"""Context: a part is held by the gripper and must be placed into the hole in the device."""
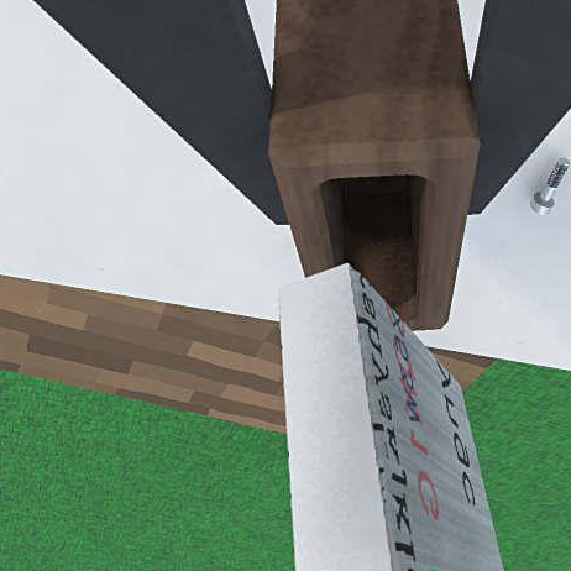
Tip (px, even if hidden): (384, 344)
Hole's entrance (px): (378, 270)
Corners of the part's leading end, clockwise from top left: (280, 289), (349, 264), (457, 383), (408, 398)
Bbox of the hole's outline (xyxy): [317, 177, 428, 330]
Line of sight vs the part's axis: 65°
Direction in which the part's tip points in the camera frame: [-0.18, -0.78, 0.60]
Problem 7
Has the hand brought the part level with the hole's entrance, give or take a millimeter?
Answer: No
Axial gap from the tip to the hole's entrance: 13.2 mm
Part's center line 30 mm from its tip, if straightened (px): (393, 515)
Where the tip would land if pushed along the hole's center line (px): (381, 282)
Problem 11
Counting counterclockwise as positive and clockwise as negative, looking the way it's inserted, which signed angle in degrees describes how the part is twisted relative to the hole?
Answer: 20°
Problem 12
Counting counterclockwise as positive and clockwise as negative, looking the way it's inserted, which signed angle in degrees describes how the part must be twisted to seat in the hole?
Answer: -20°
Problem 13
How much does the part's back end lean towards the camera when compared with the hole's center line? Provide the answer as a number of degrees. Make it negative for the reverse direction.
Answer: 6
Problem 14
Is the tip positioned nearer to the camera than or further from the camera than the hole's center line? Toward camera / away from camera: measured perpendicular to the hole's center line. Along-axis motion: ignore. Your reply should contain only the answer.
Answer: Further
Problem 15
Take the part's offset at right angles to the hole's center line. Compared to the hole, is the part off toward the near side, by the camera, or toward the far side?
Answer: Toward the far side, 5.7 mm.
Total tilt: 9°
